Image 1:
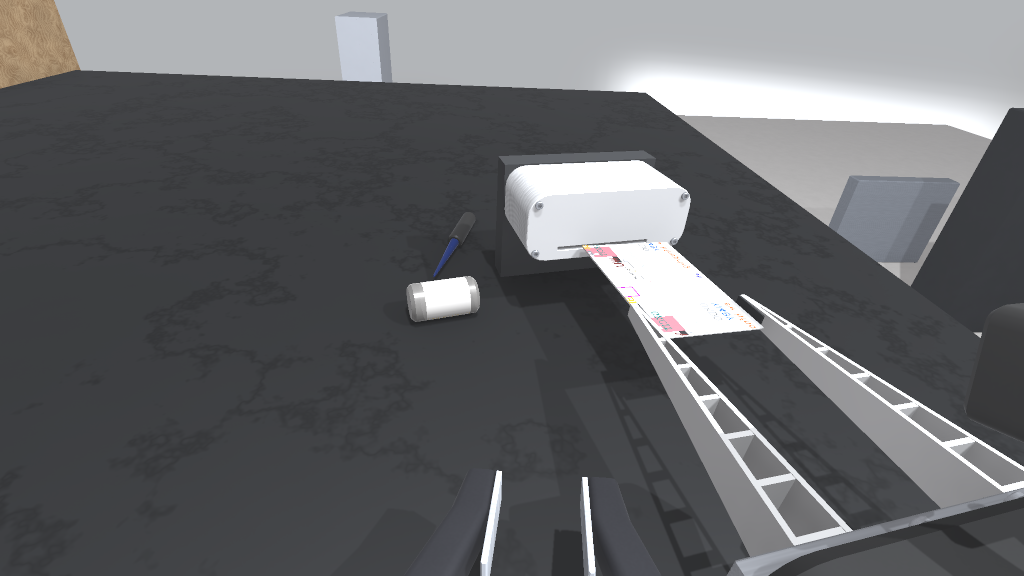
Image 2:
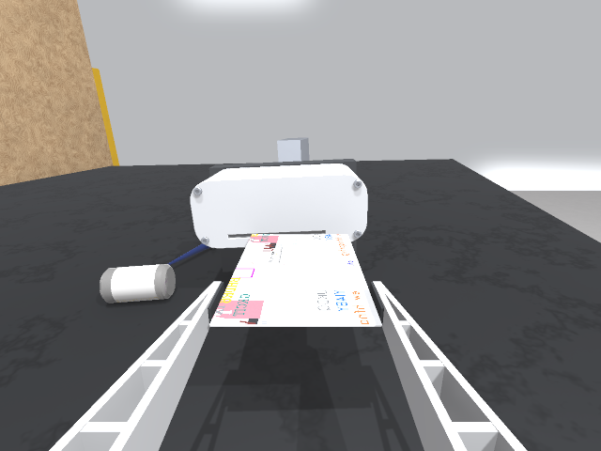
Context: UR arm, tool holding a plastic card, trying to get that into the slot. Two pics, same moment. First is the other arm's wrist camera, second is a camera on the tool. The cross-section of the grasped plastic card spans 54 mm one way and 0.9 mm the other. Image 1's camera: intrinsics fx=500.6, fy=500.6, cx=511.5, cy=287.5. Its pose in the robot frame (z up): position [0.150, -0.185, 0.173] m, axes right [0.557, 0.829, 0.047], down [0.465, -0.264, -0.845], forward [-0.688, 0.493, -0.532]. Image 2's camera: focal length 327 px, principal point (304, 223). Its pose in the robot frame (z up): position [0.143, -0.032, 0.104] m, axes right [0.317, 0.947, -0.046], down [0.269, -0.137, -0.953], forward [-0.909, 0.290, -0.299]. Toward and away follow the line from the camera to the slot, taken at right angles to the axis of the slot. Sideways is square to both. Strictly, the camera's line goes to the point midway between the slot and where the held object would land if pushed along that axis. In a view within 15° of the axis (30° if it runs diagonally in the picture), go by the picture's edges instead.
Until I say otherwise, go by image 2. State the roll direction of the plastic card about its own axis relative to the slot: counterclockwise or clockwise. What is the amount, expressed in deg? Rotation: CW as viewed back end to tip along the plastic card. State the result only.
3 deg clockwise
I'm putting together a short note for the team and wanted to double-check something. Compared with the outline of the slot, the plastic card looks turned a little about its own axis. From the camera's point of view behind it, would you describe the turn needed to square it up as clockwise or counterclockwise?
Counterclockwise
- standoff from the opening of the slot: 1 mm
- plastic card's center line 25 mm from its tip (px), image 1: (645, 265)
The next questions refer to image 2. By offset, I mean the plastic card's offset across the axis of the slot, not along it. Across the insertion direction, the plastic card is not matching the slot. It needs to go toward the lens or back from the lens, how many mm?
Back from the lens, 2 mm.
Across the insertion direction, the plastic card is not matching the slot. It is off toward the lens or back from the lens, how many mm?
Toward the lens, 2 mm.
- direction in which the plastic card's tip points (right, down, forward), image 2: [0.00, -0.30, 0.95]
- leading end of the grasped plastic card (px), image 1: (625, 244)
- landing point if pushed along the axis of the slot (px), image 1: (624, 243)
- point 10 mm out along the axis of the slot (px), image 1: (610, 253)
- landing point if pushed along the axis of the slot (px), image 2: (299, 234)
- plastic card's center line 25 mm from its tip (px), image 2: (299, 251)
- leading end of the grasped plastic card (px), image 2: (299, 234)
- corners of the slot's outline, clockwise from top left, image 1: (558, 247), (646, 239), (645, 242), (557, 250)
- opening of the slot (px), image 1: (603, 244)
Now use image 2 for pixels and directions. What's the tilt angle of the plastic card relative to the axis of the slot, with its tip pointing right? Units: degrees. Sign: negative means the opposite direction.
0
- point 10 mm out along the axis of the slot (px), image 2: (275, 240)
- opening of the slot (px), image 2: (276, 234)
